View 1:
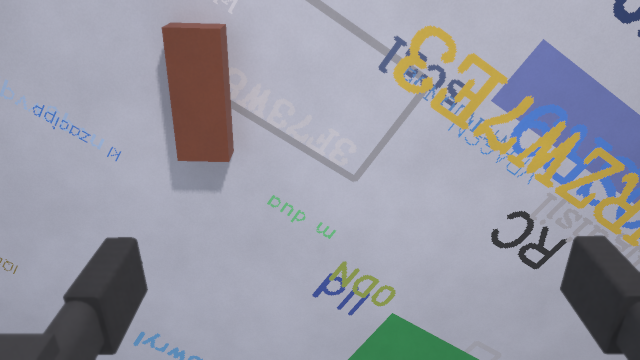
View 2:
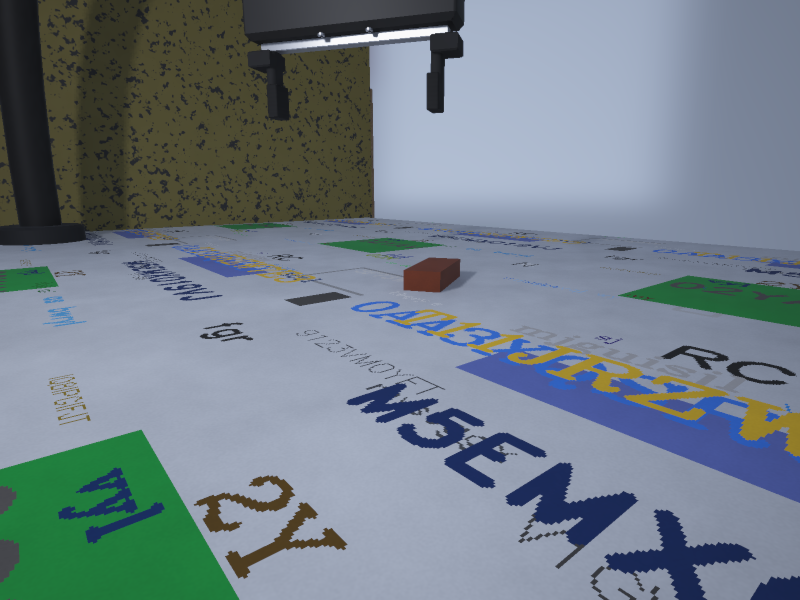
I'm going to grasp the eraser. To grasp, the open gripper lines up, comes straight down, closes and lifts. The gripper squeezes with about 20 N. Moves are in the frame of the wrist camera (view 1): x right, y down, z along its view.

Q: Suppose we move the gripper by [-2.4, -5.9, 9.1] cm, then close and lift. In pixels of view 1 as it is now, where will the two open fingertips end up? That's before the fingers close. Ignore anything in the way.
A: [164, 98] and [406, 96]

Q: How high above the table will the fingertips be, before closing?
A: 0.6 cm

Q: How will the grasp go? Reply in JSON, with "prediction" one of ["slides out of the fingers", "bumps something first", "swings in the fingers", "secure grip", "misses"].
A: {"prediction": "secure grip"}
